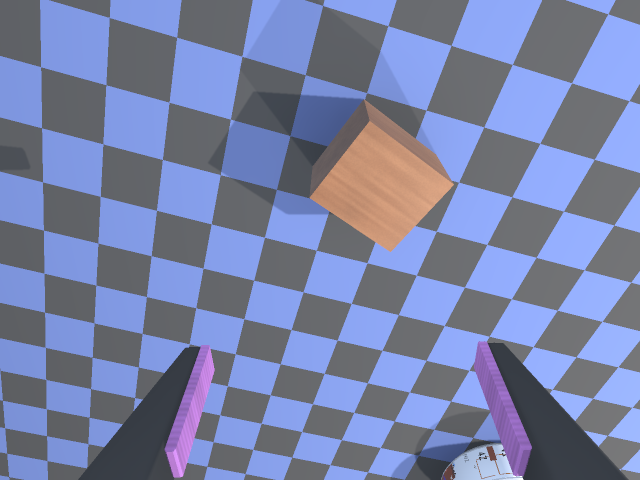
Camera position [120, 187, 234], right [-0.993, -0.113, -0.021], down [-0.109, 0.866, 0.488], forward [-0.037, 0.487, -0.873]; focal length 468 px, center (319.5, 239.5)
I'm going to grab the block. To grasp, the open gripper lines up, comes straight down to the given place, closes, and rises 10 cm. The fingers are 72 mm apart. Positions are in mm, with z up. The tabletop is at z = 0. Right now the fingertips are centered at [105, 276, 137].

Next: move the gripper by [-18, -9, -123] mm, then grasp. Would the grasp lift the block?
Yes
